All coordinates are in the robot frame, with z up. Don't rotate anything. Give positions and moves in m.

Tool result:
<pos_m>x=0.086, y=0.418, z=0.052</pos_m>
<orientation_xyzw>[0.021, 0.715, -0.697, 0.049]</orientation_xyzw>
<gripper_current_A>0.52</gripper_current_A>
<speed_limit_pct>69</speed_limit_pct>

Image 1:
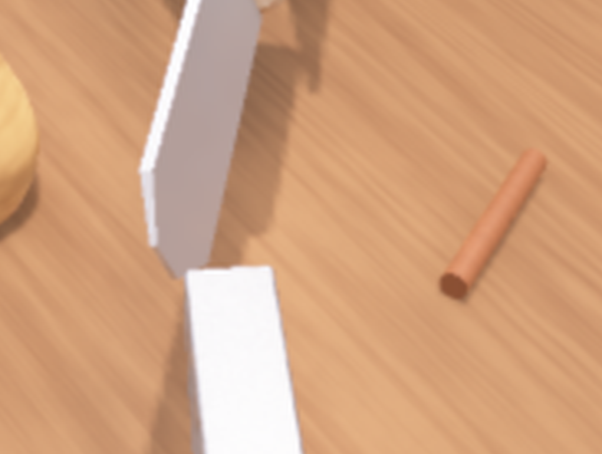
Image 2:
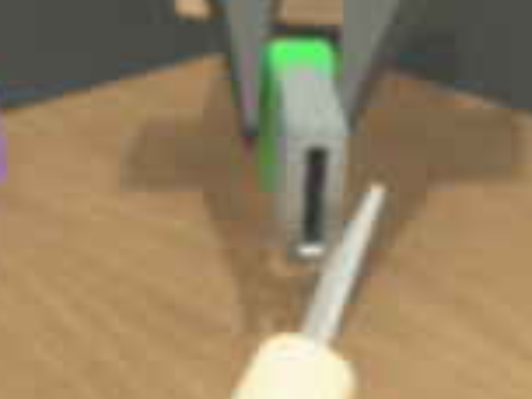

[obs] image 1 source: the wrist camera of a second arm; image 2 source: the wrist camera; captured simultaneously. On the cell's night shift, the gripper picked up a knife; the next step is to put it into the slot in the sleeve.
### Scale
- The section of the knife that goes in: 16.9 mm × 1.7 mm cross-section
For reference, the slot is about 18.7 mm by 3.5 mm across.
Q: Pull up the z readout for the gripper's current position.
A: 0.052 m
